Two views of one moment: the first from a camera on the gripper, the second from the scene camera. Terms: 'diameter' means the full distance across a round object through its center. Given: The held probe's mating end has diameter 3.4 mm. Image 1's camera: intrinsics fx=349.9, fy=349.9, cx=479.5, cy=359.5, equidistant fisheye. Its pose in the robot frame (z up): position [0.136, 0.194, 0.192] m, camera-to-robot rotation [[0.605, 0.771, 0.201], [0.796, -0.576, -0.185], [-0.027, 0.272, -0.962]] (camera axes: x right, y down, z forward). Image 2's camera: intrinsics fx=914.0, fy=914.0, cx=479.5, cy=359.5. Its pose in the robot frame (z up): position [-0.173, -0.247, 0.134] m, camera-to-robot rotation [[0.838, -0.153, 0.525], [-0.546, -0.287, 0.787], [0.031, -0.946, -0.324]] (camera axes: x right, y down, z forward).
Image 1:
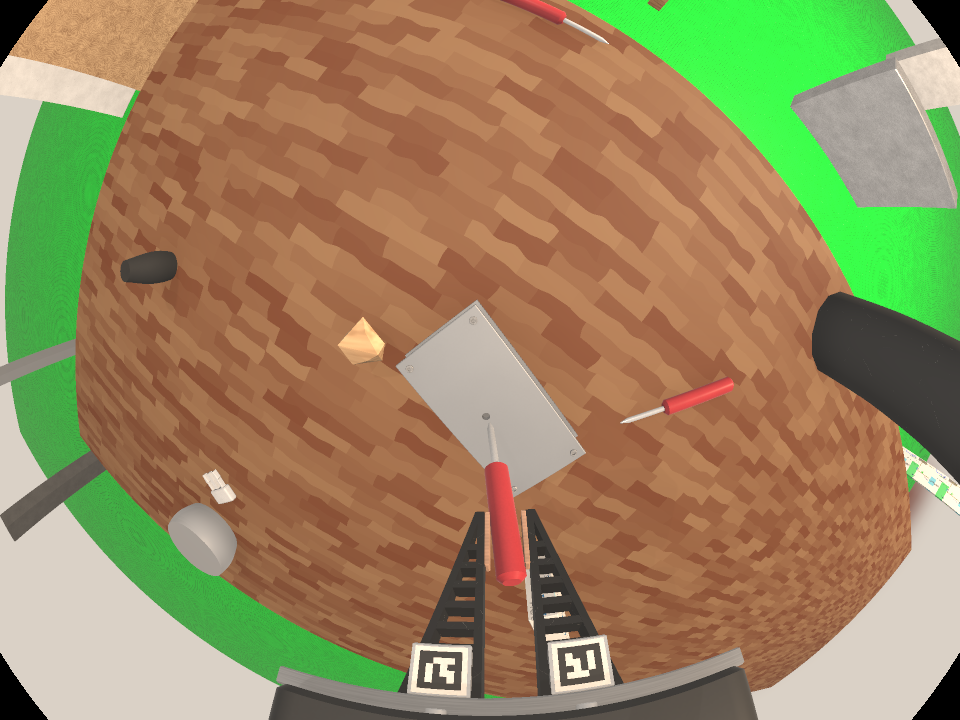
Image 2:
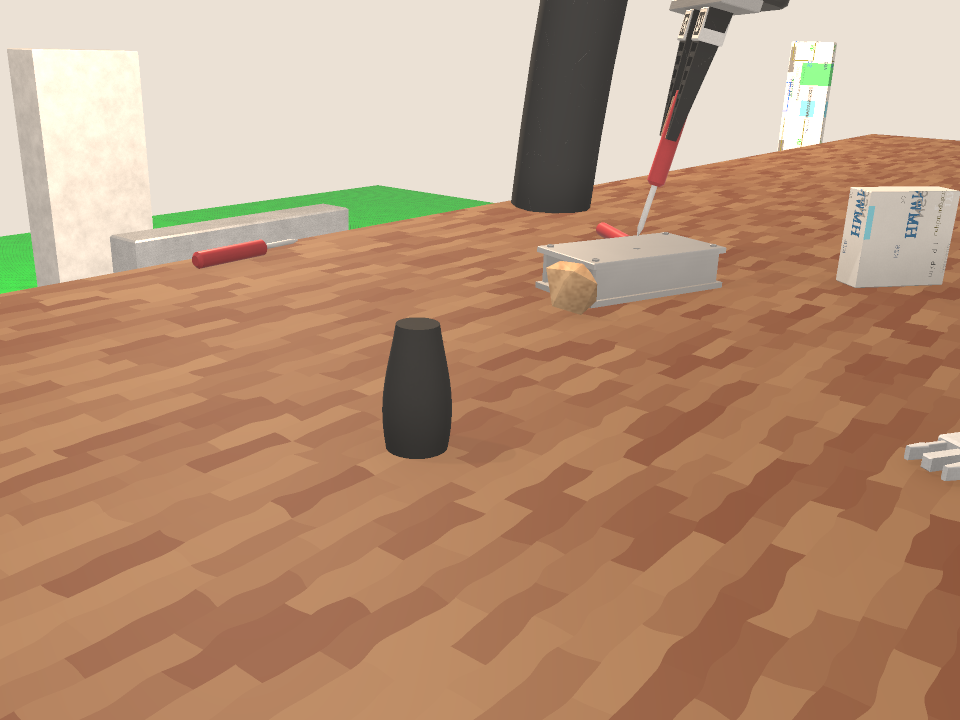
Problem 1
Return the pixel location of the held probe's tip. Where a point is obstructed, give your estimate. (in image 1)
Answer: [489, 422]
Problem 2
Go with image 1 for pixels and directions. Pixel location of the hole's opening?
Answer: [486, 416]
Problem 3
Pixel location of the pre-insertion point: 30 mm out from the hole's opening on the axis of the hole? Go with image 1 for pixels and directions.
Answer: [485, 444]
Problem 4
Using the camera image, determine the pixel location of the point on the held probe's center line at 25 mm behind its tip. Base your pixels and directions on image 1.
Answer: [494, 457]
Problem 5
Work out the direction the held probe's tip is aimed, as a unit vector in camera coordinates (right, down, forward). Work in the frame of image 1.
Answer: [-0.07, -0.50, 0.86]
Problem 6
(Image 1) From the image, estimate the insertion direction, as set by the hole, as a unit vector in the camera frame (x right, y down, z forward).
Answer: [0.03, -0.27, 0.96]
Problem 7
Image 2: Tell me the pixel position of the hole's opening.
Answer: [636, 248]
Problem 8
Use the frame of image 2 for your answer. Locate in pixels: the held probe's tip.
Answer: [637, 236]
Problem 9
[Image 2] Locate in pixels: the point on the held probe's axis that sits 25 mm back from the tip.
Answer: [651, 195]
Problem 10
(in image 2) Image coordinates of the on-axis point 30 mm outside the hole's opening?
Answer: [641, 197]
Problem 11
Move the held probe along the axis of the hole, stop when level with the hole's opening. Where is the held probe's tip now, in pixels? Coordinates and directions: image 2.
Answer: [636, 247]
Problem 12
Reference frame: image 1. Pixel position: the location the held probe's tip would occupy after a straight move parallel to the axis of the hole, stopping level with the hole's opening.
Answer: [489, 416]
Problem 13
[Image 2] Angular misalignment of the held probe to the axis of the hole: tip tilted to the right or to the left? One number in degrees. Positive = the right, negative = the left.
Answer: -13.6
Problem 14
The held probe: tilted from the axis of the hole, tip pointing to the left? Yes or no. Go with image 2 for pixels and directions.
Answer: yes
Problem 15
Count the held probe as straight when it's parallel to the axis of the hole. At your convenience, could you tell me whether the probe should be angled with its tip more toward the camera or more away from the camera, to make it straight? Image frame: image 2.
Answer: Away
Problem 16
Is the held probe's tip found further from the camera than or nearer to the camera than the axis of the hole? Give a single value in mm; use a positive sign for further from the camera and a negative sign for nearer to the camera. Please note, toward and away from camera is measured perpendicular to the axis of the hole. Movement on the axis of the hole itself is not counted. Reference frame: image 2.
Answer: +2
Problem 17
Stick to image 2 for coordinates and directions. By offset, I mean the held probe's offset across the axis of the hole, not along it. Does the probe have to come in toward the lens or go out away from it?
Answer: in
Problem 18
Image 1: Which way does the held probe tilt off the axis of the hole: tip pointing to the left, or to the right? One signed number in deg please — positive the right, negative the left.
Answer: -5.6
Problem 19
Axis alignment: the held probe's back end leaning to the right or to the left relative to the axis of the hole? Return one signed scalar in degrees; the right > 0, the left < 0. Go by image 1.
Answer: +5.6
